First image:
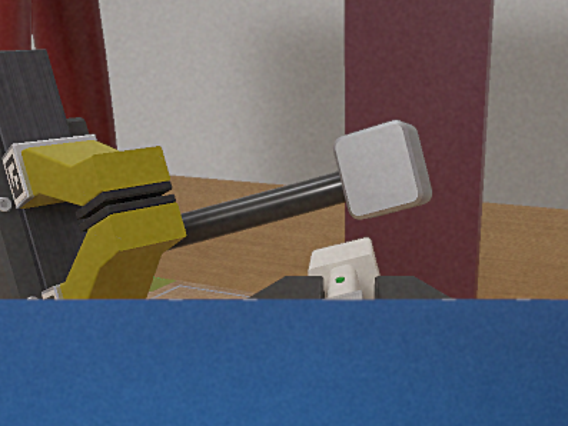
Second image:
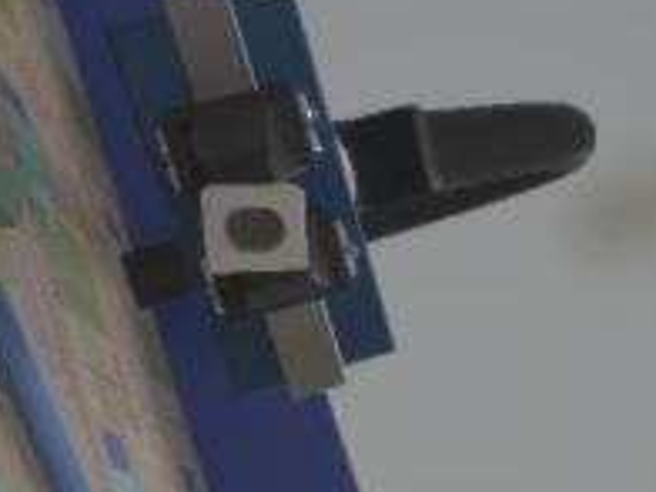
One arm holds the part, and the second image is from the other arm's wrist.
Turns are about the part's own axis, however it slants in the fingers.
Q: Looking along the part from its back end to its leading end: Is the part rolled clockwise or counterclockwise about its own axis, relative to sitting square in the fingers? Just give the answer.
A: counterclockwise
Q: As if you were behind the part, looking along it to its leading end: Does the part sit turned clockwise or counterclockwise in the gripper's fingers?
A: counterclockwise
